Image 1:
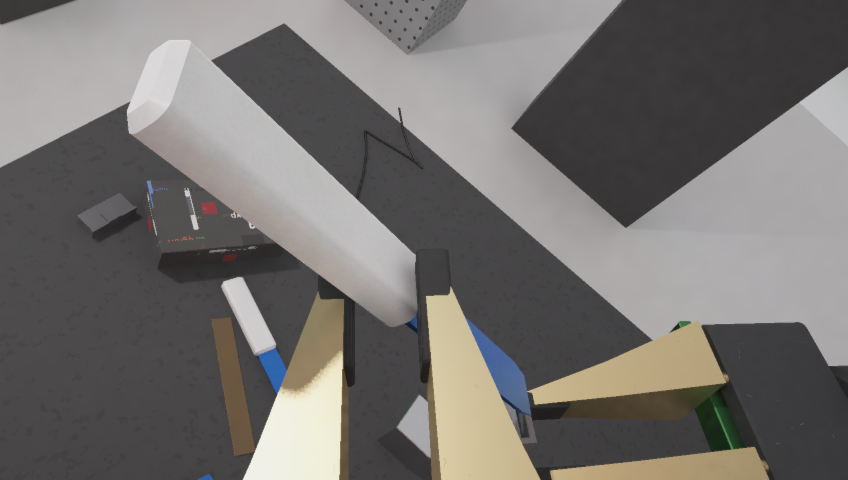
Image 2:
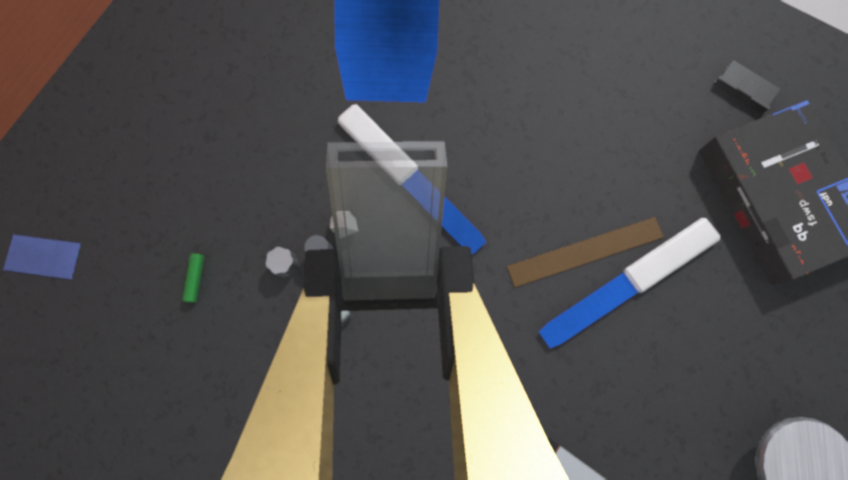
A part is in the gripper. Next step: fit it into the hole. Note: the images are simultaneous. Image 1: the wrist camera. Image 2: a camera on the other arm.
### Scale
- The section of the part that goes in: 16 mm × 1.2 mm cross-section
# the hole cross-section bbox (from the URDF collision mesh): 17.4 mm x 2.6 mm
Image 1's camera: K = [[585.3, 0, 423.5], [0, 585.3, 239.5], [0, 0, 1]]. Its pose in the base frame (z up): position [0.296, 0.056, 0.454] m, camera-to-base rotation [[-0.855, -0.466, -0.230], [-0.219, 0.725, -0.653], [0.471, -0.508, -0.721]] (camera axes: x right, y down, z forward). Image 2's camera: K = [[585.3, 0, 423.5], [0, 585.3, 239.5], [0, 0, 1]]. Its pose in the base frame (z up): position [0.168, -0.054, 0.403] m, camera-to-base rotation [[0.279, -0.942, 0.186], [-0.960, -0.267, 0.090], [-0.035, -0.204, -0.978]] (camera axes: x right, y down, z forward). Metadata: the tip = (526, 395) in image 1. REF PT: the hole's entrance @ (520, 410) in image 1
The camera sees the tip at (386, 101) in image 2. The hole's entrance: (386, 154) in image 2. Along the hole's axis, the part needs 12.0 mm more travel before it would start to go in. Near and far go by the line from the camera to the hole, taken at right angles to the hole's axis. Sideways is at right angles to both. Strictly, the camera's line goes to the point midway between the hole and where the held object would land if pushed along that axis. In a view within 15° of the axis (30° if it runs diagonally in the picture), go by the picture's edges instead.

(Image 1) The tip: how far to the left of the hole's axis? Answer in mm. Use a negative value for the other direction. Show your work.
Tip at (526, 395), hole at (520, 410)
Gap along the axis ≈ 12.0 mm
Pushed straight in, it lands at (520, 410)
Its miss has a component of 0.2 px right
Scale that way ≈ 3.19 px/mm
Offset = 0.2 / 3.19 = 0.1 mm
Answer: -0.1
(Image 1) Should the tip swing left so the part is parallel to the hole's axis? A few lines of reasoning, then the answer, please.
Tip at (526, 395)
50 mm back along its center line: (449, 329)
If it were straight, that would be at (562, 311)
The difference has a component of 97.0 px left
At about 4.12 px/mm, that's 97.0 / 4.12 = 23.5 mm
Its back end leans asin(23.5 / 50) = 28° that way, so its tip points right
Answer: yes
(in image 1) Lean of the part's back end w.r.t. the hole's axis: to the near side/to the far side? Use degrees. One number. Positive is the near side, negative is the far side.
17
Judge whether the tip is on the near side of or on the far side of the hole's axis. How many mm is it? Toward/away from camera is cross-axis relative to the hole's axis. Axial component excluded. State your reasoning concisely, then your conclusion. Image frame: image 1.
Image 1: tip at (526, 395), hole at (520, 410)
Image 2: tip at (386, 101), hole at (386, 154)
Let g be the gap along the axis, d the offset away from image 1's camera, and s the offset to the right in image 1
s ≈ 0.1 mm
In image 1 it looks 5.1 mm out along the axis: 0.41 g + 0.91 d = 5.1
In image 2 it looks 8.5 mm out along the axis: 0.72 g - 0.37 d - 0.58 s = 8.5
Solving: g = 12.0 mm, d = 0.2 mm
Answer: far side, 0.2 mm
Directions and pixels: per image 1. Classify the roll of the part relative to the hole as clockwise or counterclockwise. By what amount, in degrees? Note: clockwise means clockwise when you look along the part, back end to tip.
clockwise, 2°
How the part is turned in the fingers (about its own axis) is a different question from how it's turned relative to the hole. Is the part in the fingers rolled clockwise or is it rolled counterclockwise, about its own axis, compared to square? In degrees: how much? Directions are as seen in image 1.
0°
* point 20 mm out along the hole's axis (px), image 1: (531, 384)
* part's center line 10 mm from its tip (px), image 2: (386, 35)
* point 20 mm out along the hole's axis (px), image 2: (384, 58)
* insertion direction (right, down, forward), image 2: [-0.03, 0.61, 0.79]
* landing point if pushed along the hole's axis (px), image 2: (387, 154)
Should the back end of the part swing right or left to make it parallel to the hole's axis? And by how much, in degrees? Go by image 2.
left, 2°
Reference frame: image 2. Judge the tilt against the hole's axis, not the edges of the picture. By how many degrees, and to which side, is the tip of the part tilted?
2° to the left
